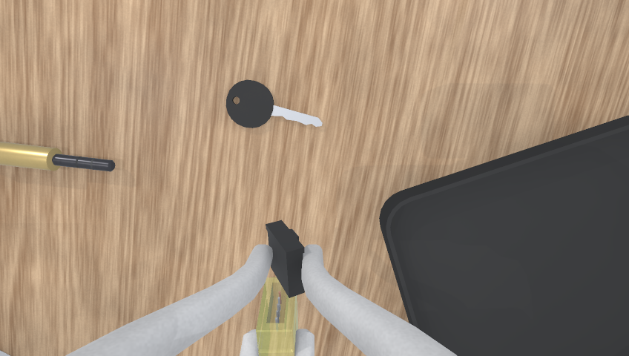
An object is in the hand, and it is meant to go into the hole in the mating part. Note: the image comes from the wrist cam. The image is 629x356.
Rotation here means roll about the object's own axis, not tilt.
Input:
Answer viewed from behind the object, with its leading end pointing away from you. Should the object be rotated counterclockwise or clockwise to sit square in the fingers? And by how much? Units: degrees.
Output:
26° clockwise

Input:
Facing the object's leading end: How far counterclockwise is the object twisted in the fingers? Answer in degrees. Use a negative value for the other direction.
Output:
-26

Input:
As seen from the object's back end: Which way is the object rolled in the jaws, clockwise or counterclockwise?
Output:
Counterclockwise
